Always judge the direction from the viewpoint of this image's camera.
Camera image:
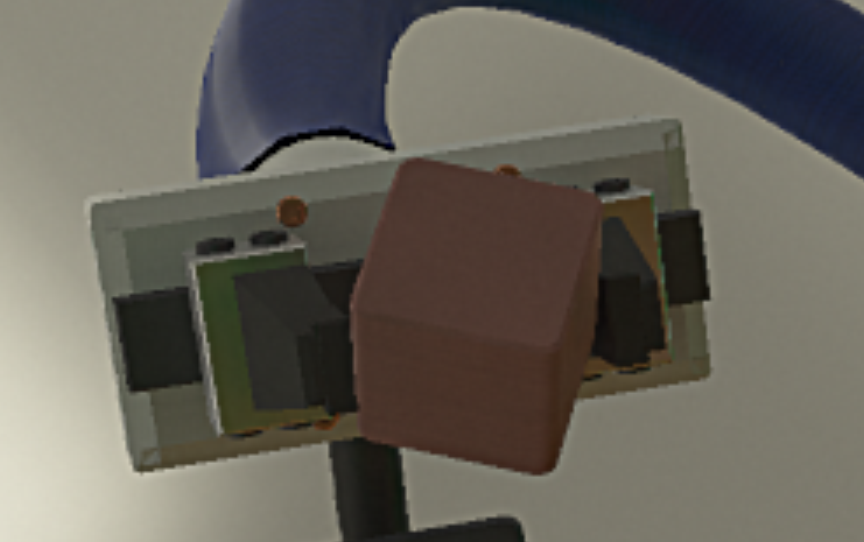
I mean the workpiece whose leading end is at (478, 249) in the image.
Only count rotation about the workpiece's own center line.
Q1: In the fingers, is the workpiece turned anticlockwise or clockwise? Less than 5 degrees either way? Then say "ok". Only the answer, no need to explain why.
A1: Clockwise
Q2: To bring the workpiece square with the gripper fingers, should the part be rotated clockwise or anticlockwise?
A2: Anticlockwise
